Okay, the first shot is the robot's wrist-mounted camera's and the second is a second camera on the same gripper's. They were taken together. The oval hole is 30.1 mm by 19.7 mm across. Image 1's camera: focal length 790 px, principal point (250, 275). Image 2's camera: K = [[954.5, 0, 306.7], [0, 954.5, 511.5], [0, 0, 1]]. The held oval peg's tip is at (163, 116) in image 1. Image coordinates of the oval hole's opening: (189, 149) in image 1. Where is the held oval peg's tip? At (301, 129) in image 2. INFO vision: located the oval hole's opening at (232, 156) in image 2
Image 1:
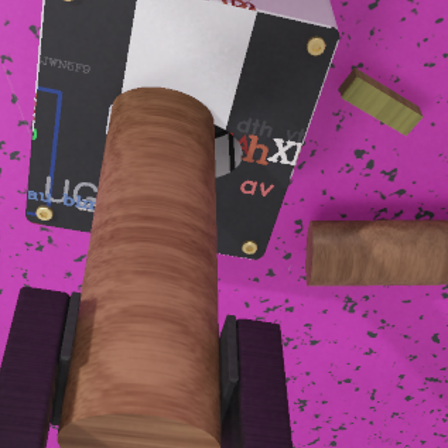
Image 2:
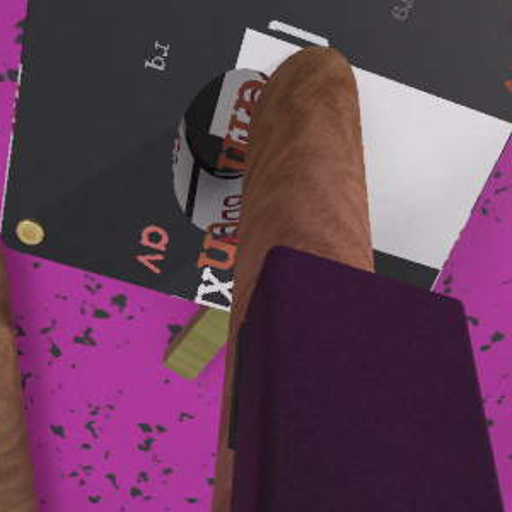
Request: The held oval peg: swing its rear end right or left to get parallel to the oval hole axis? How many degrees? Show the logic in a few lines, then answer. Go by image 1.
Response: Tip at (163, 116)
50 mm back along its center line: (155, 235)
If it were straight, that would be at (155, 235)
The difference has a component of 0.0 px left
At about 4.6 px/mm, that's 0.0 / 4.6 = 0.0 mm
Its rear end leans asin(0.0 / 50) = 0° that way
=> 0 degrees
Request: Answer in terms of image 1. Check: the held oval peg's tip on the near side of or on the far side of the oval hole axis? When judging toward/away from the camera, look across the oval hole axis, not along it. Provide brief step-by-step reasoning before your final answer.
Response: Image 1: tip at (163, 116), oval hole at (189, 149)
Image 2: tip at (301, 129), oval hole at (232, 156)
Let g be the gap along the axis, d the offset away from image 1's camera, and s the offset to the right in image 1
s ≈ -7.3 mm
In image 1 it looks -8.3 mm out along the axis: 0.55 g + 0.84 d + 0.03 s = -8.3
In image 2 it looks 10.7 mm across the axis (right is positive): -1.0 d - 0.02 s = 10.7
Solving: g = 1.4 mm, d = -10.6 mm
=> Near side
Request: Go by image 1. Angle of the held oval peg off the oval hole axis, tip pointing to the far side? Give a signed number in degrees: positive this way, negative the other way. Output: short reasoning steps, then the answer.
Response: If it were straight, the held oval peg would be seen about 31° from end-on
It's seen about 31° from end-on
Its rear end leans 31 - 31 = 0°
=> 0
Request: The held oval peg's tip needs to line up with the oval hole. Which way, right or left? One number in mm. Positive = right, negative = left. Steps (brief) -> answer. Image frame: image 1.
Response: Tip at (163, 116), oval hole at (189, 149)
Gap along the axis ≈ 1.3 mm
Pushed straight in, it lands at (163, 114)
Its miss has a component of 27.1 px left
Scale that way ≈ 3.69 px/mm
Offset = 27.1 / 3.69 = 7.3 mm
=> 7.3
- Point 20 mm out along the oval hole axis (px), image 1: (188, 191)
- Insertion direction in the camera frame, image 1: [-0.04, -0.67, 0.74]
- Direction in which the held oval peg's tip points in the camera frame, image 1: [-0.04, -0.67, 0.74]
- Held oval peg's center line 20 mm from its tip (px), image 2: (301, 189)
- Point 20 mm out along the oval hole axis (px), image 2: (225, 217)
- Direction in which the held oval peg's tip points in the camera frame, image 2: [0.00, -0.72, 0.69]
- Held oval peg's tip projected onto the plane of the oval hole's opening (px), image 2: (301, 126)
